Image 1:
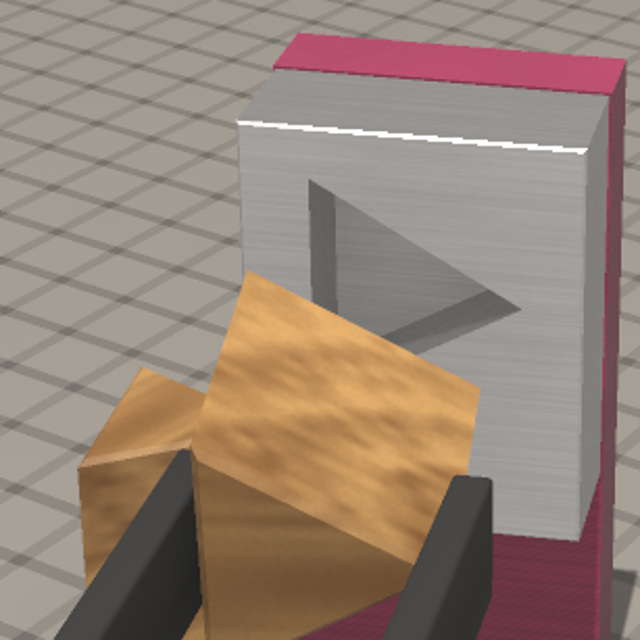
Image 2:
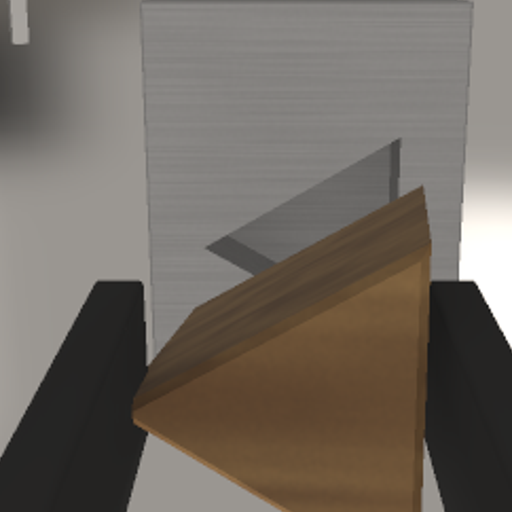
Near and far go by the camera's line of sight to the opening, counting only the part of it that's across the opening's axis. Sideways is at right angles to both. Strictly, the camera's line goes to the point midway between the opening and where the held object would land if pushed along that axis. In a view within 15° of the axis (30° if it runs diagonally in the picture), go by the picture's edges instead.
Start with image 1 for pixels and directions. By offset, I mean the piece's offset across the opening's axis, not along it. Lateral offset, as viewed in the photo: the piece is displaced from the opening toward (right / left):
Left

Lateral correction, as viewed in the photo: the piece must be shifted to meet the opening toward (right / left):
Right

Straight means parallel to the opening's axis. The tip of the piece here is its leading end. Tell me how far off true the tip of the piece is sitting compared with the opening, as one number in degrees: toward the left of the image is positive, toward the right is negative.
8°

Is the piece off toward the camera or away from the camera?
toward the camera

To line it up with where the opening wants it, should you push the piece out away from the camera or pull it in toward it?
Push out
